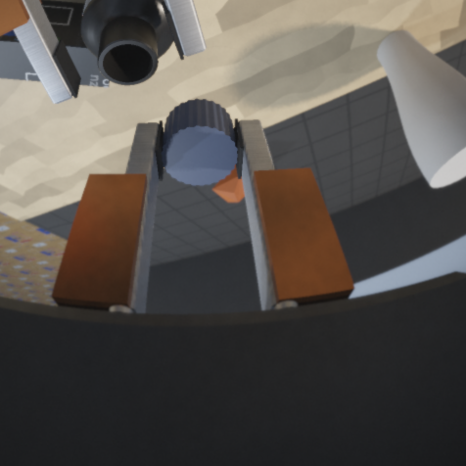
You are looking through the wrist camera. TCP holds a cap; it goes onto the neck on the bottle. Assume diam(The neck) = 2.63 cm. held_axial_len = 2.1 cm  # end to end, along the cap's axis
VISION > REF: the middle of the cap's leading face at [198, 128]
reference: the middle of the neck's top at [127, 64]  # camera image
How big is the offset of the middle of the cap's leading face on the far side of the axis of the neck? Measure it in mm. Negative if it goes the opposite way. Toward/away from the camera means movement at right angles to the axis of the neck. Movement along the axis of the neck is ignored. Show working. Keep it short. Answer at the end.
Leading end at [198, 128], neck at [127, 64]
Gap along the axis ≈ 16.4 mm
Pushed straight on, it lands at [194, 102]
Its miss has a component of 44.2 px to the far side
Scale that way ≈ 1.58 px/mm
Offset = 44.2 / 1.58 = 28.0 mm
Answer: 28.0
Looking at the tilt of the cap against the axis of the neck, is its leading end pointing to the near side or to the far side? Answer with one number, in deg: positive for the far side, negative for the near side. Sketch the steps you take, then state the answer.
If it were straight, the cap would be seen about 52° from end-on
It's seen about 34° from end-on
Its back end leans 52 - 34 = 18° to the near side, so its leading end points to the far side
Answer: 18
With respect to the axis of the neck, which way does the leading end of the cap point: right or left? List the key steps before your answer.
Leading end at [198, 128]
20 mm back along its center line: [199, 156]
If it were straight, that would be at [205, 165]
The difference has a component of 5.7 px left
At about 2.4 px/mm, that's 5.7 / 2.4 = 2.4 mm
Its back end leans asin(2.4 / 20) = 7° that way, so its leading end points right
Answer: Right
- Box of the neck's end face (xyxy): [98, 40, 156, 85]
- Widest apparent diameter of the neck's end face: 59 px
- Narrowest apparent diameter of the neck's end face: 45 px
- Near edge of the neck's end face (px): [123, 40]
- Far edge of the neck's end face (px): [131, 85]
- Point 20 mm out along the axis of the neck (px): [127, 98]
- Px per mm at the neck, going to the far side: 1.8
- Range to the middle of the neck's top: 14.4 cm
